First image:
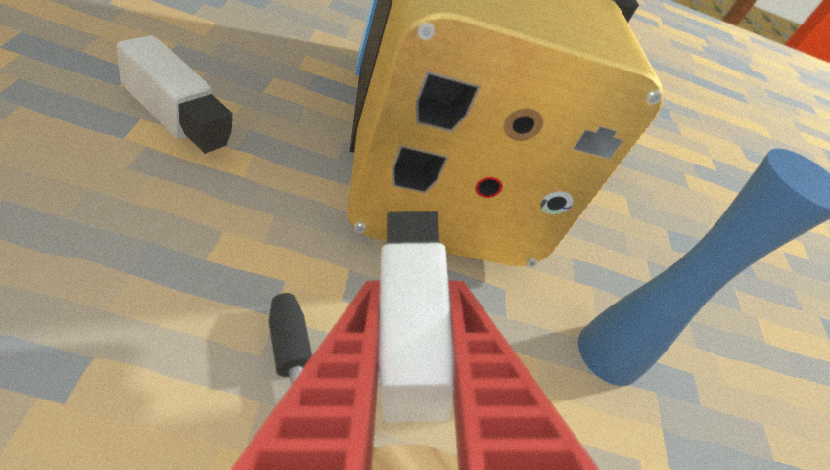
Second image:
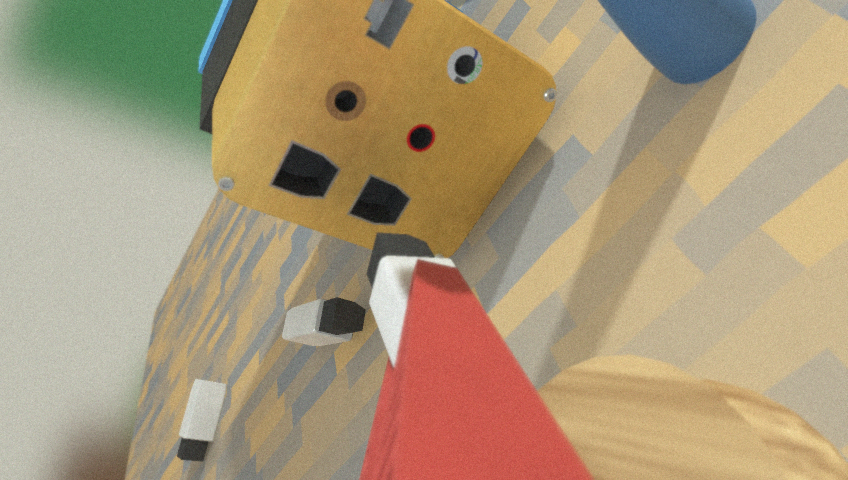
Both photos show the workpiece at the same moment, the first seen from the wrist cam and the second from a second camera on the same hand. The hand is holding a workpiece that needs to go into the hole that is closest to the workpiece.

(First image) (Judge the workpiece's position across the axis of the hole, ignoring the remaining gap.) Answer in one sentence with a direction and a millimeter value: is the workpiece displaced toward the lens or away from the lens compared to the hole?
It is displaced 1.8 mm toward the lens.

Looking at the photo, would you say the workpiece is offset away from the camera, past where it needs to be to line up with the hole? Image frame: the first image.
No

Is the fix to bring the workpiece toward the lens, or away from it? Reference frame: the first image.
Away from the lens, 1.8 mm.

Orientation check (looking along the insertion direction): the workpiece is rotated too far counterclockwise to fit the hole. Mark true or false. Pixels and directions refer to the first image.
True

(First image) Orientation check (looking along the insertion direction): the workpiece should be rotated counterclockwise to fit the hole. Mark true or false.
False

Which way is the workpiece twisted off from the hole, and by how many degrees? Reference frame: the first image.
Counterclockwise, 17°

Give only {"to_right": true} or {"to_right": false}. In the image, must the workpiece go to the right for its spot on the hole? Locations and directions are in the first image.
{"to_right": true}

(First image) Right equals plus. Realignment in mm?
1.3 mm

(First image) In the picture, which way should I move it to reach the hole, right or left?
right
